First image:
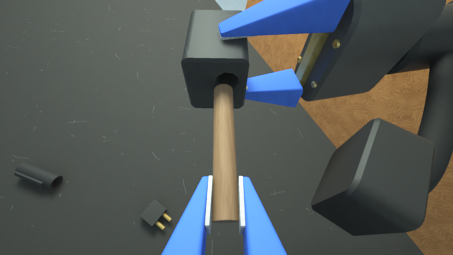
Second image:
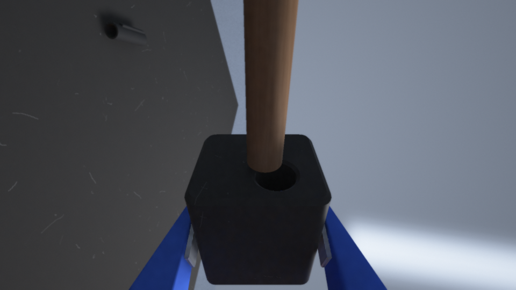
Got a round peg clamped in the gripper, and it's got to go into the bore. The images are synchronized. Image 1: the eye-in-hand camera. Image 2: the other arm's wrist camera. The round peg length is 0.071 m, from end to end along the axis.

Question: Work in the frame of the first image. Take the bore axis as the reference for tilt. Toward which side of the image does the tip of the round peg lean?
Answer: Left
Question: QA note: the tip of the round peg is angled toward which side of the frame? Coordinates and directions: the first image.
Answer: Left
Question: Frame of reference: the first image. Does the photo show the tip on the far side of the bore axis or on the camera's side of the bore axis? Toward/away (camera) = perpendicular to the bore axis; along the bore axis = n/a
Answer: Far side
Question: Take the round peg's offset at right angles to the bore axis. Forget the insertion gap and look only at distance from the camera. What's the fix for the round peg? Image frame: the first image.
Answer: Move it toward the camera.
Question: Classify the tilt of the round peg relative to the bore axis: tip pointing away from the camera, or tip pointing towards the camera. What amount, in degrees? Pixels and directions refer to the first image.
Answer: Away, 1 degree
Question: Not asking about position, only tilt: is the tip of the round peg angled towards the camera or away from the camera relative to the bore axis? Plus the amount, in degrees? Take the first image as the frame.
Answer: Away, 1 degree
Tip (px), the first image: x=223, y=90
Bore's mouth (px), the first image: x=227, y=82
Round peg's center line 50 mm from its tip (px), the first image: x=224, y=171
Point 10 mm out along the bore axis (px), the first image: x=227, y=95
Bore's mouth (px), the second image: x=275, y=173
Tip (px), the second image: x=264, y=160
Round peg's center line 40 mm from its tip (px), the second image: x=270, y=15
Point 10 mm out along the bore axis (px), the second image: x=277, y=147
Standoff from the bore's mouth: 3.4 mm
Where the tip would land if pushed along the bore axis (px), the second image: x=264, y=168
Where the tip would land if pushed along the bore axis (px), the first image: x=223, y=86
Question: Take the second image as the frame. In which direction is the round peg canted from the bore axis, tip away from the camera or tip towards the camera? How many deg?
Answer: Away, 2 degrees
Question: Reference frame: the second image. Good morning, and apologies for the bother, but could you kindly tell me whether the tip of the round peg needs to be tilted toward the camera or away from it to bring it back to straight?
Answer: Toward
